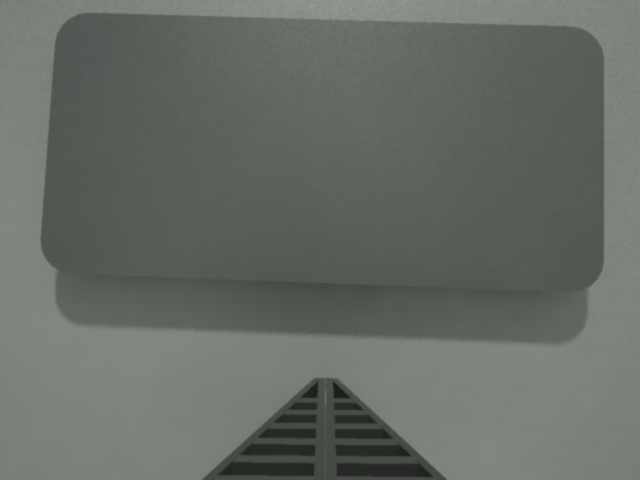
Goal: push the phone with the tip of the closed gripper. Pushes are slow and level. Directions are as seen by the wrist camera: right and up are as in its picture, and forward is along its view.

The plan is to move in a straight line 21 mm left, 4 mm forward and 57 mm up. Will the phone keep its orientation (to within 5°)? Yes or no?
No

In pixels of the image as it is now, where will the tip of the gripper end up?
[245, 168]
